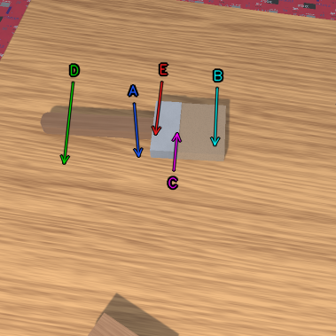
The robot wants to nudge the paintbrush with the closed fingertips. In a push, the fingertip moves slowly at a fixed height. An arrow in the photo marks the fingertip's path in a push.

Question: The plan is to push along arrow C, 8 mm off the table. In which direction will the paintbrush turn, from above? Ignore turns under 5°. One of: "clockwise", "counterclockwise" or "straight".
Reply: counterclockwise
